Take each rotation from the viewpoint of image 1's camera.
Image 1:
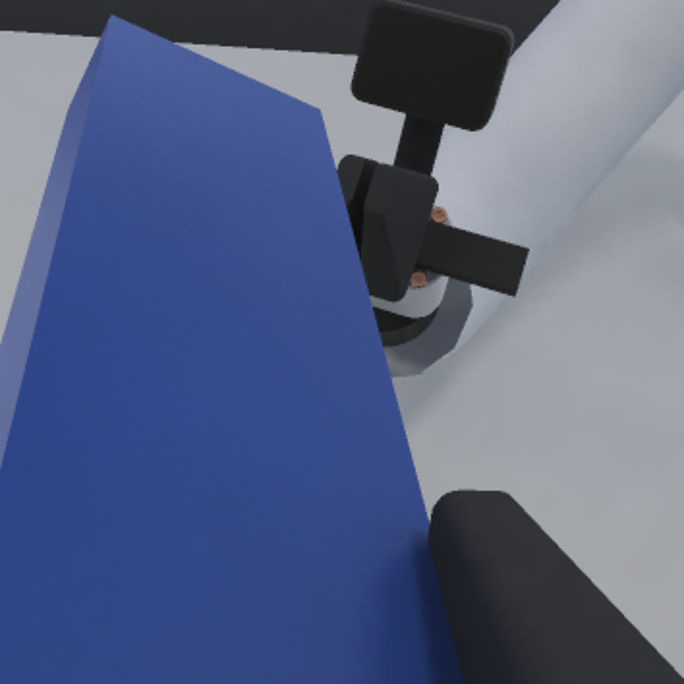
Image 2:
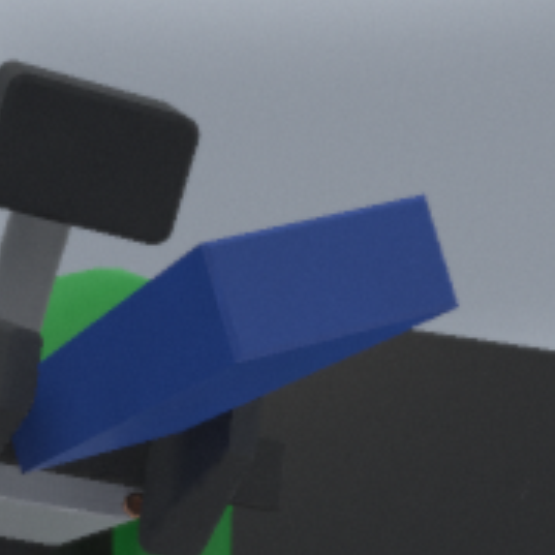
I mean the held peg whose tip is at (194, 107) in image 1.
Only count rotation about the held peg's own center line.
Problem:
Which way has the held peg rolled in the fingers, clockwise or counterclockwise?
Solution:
clockwise

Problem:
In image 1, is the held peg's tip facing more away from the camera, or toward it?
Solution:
away
